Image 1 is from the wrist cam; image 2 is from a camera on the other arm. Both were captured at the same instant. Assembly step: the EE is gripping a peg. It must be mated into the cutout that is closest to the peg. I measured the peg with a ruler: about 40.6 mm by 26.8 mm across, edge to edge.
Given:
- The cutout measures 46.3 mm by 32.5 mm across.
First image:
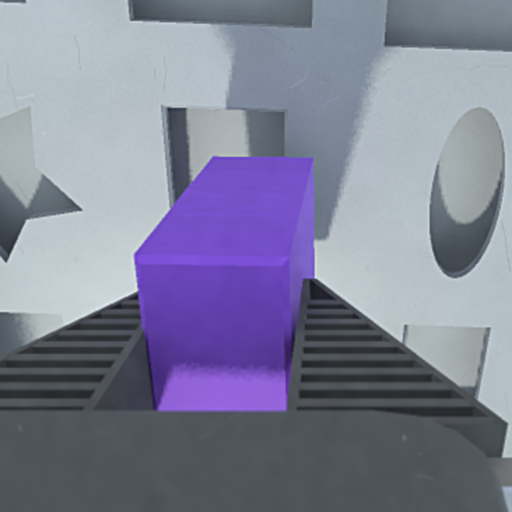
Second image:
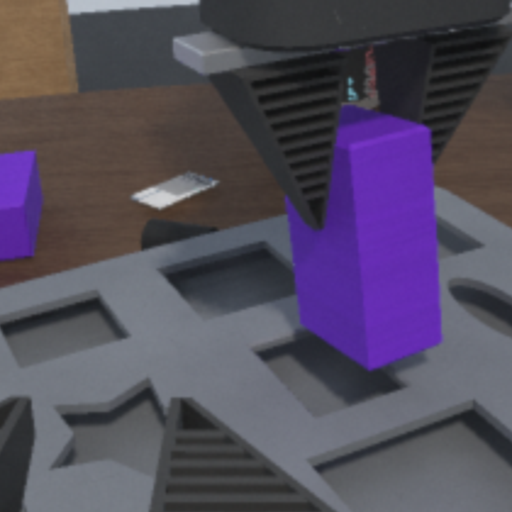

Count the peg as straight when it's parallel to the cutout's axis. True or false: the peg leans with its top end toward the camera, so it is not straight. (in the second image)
False
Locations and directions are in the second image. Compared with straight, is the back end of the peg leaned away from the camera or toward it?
Away from the camera
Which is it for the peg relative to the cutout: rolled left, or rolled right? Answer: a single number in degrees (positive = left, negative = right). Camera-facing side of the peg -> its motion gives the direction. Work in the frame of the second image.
-2
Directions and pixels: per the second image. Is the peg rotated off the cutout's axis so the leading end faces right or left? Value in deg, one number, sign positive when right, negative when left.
4
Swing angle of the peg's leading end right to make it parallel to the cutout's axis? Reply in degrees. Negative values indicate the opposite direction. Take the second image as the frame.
-4
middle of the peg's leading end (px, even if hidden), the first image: (266, 226)
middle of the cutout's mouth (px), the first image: (227, 189)
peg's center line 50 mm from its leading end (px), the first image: (235, 311)
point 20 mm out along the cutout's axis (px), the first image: (216, 219)
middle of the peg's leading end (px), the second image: (369, 336)
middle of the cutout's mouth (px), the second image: (326, 364)
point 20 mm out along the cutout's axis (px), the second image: (325, 309)
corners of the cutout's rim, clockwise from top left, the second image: (249, 344), (334, 319), (408, 384), (316, 415)
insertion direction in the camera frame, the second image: [0.06, 0.85, 0.52]
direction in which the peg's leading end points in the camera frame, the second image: [0.13, 0.89, 0.45]
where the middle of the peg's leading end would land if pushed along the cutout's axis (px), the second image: (369, 363)
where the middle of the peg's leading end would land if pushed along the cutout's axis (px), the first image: (269, 211)
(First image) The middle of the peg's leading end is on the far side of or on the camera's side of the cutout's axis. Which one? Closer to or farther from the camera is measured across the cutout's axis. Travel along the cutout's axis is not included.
far side
